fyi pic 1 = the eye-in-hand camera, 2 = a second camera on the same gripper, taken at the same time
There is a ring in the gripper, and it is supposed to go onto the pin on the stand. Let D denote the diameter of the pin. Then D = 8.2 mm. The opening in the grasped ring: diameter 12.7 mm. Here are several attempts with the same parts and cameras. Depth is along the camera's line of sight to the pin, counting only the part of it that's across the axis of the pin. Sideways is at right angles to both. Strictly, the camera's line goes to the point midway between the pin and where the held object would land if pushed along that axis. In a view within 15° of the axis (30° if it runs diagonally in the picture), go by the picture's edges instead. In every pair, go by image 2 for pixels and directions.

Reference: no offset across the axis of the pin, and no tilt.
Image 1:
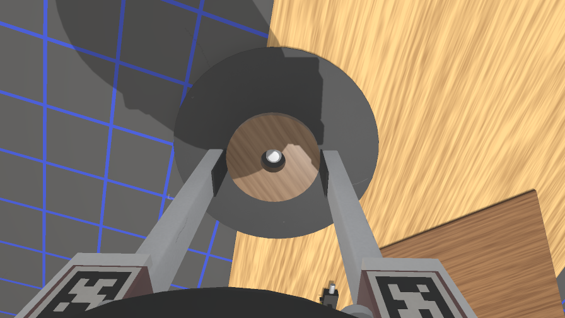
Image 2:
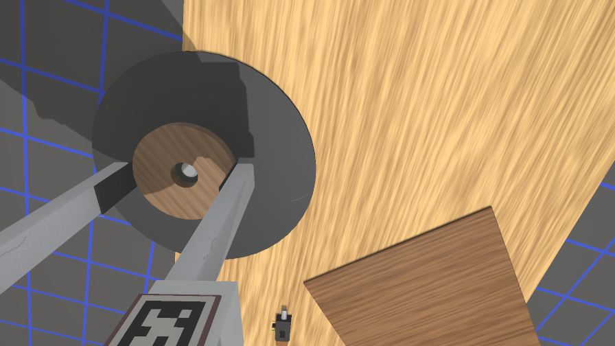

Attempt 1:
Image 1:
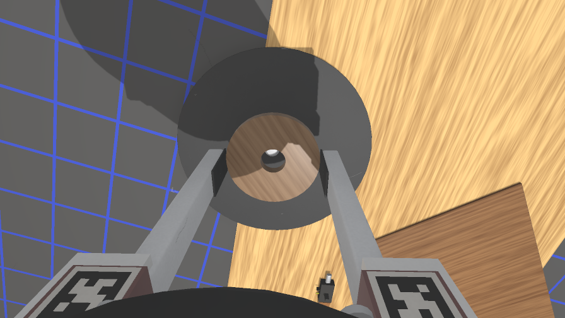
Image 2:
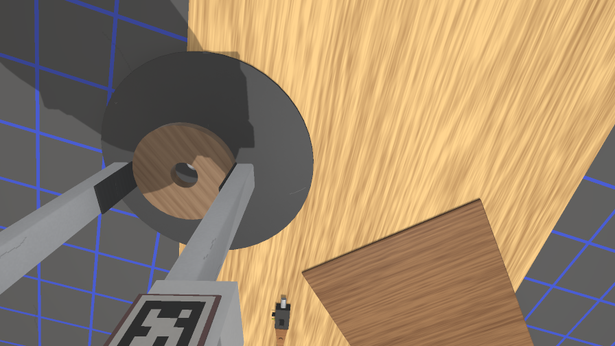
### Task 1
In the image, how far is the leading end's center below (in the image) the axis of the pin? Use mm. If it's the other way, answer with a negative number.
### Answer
-0.4
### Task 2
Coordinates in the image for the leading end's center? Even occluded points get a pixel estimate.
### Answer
[188, 170]
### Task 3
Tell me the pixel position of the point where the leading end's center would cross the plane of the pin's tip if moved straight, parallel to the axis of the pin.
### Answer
[196, 162]
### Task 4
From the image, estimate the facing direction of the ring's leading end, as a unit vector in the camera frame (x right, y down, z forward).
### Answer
[0.02, -0.39, 0.92]

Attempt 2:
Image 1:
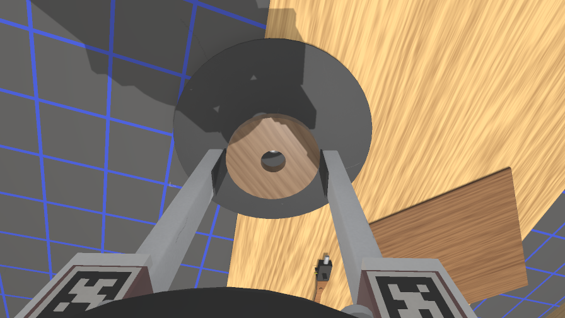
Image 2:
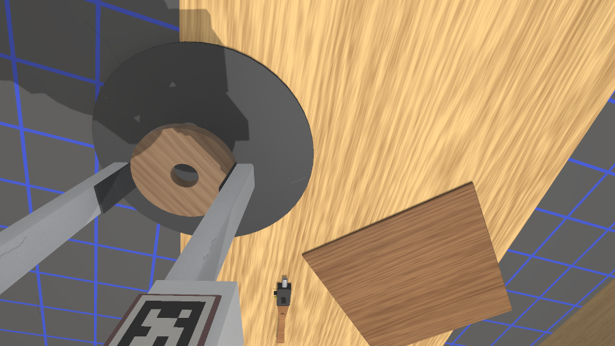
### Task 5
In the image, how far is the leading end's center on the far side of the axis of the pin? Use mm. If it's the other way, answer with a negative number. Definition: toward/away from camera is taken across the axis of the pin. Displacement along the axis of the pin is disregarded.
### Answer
0.9
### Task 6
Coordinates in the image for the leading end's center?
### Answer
[188, 169]
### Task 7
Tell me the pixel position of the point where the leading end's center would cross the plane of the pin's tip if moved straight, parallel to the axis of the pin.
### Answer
[193, 161]
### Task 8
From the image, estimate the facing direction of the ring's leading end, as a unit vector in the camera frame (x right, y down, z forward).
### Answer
[-0.05, -0.50, 0.87]

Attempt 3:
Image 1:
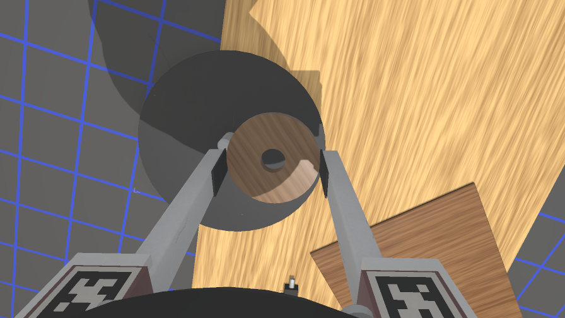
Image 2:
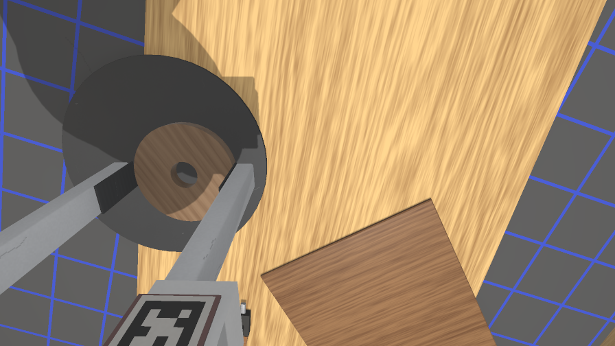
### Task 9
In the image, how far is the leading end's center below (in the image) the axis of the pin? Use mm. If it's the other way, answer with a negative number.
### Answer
1.3
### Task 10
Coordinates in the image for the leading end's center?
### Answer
[189, 171]
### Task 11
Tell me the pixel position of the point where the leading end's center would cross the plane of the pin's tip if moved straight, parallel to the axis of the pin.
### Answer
[200, 161]
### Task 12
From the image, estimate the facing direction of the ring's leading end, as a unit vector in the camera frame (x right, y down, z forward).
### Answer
[0.06, -0.31, 0.95]

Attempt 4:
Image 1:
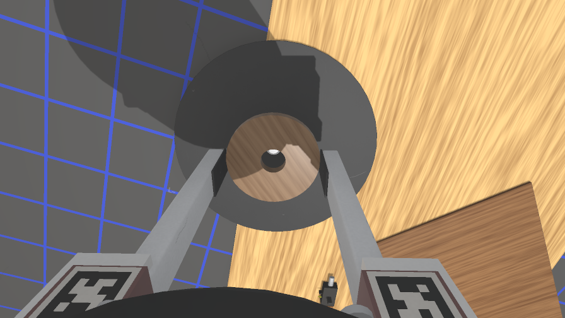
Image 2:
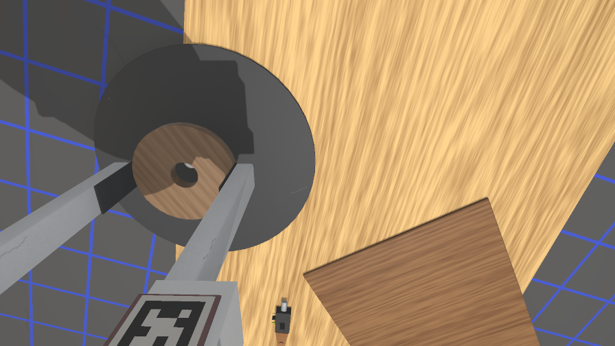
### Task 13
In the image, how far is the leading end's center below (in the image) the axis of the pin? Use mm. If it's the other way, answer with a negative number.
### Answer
3.1
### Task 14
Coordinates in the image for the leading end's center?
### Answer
[188, 170]
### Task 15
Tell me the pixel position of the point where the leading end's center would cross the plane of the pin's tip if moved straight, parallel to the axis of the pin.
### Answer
[191, 167]
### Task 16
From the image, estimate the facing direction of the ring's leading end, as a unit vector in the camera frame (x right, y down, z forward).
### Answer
[0.01, -0.39, 0.92]

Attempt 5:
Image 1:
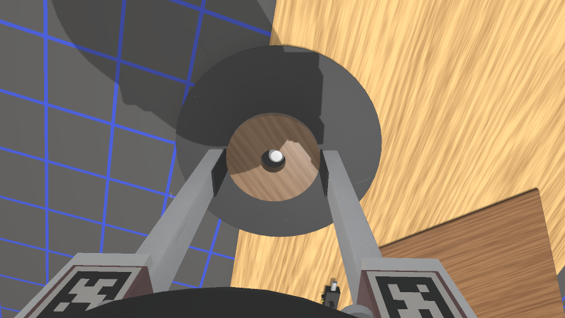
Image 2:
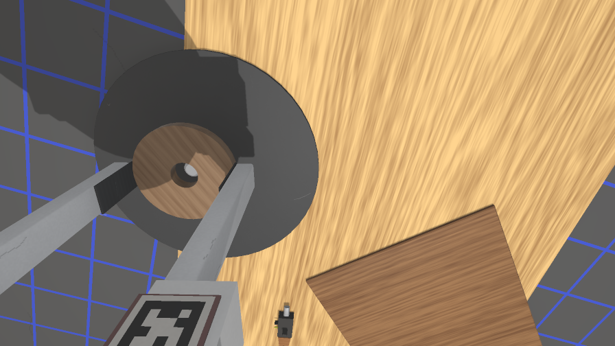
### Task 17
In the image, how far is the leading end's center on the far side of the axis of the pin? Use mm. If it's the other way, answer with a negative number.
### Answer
1.3
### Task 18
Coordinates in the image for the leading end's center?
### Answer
[188, 170]
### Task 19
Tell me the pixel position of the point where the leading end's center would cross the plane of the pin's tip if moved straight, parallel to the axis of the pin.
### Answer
[188, 170]
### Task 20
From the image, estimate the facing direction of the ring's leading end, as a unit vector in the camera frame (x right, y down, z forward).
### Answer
[0.02, -0.40, 0.91]
